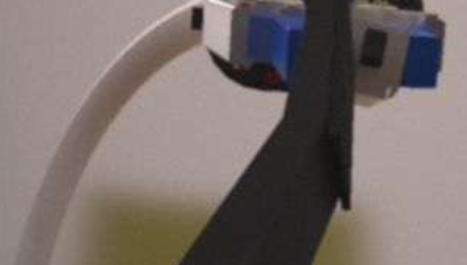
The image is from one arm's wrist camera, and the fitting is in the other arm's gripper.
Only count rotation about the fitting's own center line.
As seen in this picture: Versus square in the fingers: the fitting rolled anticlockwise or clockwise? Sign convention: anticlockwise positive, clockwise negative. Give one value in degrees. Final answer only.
-12
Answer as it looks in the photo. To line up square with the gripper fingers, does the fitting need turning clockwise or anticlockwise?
anticlockwise
